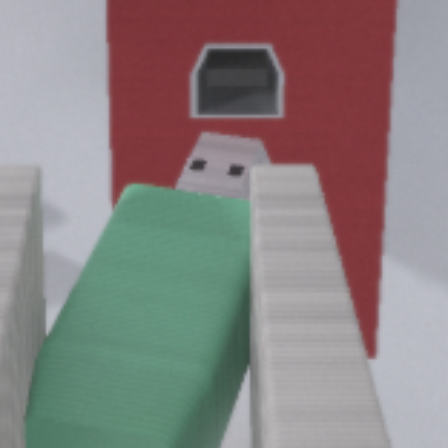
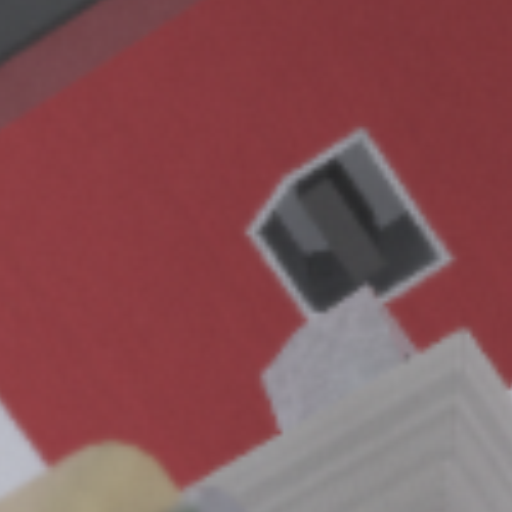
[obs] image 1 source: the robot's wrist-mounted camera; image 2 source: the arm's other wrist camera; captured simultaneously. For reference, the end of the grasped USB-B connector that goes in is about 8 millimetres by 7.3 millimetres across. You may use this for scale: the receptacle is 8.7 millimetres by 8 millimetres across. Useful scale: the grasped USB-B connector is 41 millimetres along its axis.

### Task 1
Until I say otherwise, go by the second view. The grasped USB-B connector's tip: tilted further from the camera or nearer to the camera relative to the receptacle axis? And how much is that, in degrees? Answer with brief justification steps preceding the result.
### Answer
If it were straight, the grasped USB-B connector would be seen about 20° from end-on
It's seen about 34° from end-on
Its rear end leans 34 - 20 = 14° further from the camera, so its tip points nearer to the camera
So: 14° nearer

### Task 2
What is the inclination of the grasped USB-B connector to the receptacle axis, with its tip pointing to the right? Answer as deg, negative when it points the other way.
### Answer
-6

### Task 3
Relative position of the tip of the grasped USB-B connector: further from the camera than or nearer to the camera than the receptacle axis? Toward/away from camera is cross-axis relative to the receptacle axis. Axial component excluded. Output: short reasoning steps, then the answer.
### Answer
The second view: tip at (347, 372), receptacle at (343, 235)
The first view: tip at (231, 167), receptacle at (237, 81)
Let g be the gap along the axis, d the offset away from the second view's camera, and s the offset to the right in the second view
s ≈ -1.2 mm
In the second view it looks 7.0 mm out along the axis: 0.29 g + 0.96 d + 0.01 s = 7.0
In the first view it looks 8.0 mm out along the axis: 0.5 g - 0.37 d + 0.78 s = 8.0
Solving: g = 19.0 mm, d = 1.6 mm
So: further

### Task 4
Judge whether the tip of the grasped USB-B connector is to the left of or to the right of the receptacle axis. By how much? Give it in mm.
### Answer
1.2 mm left
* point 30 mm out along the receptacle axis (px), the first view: (244, 252)
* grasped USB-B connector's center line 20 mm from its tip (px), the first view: (175, 298)
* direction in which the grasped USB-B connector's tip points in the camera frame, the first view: [0.26, -0.42, 0.87]
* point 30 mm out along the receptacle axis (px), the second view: (379, 413)
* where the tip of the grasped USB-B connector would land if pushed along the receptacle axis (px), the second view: (327, 264)
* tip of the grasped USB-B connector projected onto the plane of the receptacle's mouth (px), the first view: (228, 67)
